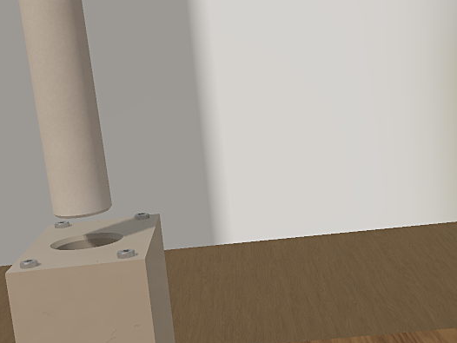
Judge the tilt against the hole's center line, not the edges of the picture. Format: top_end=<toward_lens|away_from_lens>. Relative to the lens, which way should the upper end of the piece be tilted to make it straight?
top_end=away_from_lens
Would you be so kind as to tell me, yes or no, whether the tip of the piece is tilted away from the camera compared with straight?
Yes
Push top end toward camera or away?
away
